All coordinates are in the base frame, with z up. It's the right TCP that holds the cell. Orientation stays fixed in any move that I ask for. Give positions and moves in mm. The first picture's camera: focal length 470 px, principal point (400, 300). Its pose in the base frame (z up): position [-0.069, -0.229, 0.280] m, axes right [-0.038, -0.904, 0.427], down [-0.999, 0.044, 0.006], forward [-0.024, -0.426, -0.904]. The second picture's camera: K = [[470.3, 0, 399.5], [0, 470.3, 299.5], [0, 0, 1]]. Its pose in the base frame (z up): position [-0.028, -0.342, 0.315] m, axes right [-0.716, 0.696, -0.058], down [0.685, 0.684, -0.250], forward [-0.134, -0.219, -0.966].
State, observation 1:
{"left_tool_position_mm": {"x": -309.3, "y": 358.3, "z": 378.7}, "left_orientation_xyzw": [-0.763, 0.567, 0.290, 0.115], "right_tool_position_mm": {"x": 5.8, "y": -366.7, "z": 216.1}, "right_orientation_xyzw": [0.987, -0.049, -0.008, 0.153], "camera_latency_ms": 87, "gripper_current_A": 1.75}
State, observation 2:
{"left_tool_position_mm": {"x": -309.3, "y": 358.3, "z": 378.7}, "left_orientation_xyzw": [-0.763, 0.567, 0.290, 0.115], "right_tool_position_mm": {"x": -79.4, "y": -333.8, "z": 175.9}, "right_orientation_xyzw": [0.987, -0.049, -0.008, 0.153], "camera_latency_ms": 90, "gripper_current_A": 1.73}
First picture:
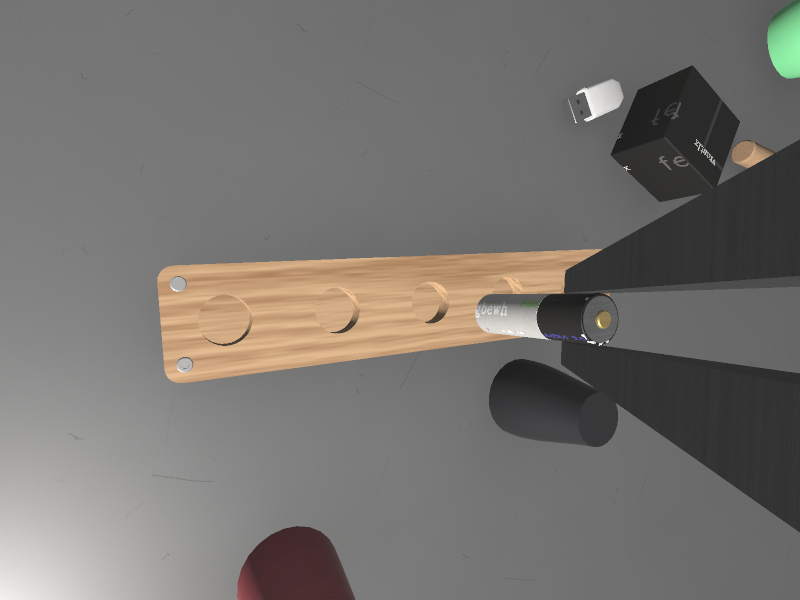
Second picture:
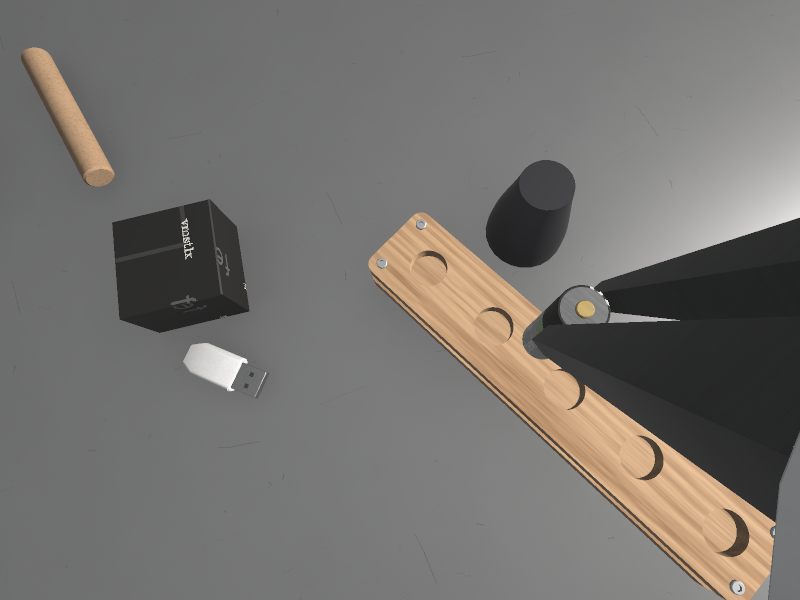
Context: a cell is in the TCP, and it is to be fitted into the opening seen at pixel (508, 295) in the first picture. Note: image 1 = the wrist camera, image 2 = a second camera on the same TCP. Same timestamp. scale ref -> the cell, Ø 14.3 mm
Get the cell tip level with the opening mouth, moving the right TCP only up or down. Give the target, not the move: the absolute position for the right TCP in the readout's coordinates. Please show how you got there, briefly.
Now at {"x": -79.4, "y": -333.8, "z": 175.9}
Move by {"x": 0.0, "y": 0.0, "z": -10.7}
x: -79.4 + 0.0 = -79.4
y: -333.8 + 0.0 = -333.8
z: 175.9 - 10.7 = 165.2
Final answer: {"x": -79.4, "y": -333.8, "z": 165.2}

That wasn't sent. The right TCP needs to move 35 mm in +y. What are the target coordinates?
{"x": -79.4, "y": -298.8, "z": 175.9}
